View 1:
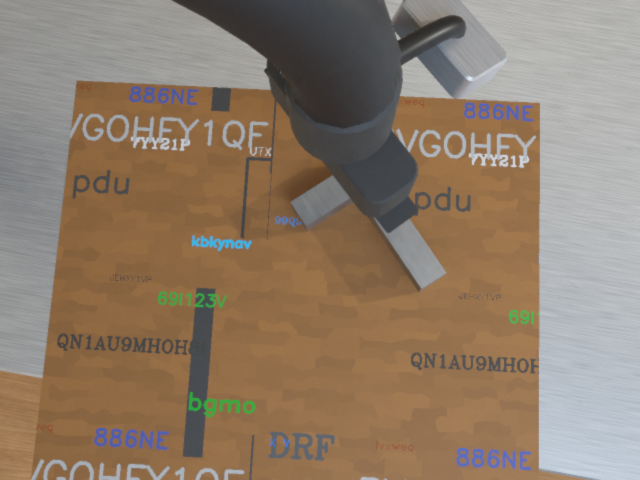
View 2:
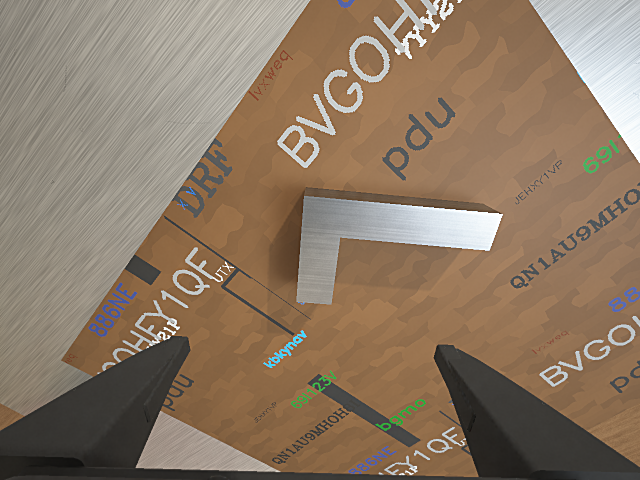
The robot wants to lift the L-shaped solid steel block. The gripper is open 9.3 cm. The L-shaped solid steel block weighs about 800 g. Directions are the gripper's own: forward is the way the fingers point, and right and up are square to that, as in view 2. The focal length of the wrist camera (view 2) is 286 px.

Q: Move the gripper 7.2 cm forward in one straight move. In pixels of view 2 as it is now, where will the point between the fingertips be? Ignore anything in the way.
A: (316, 259)

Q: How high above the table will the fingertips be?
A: 3.6 cm

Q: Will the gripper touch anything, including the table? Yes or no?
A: No
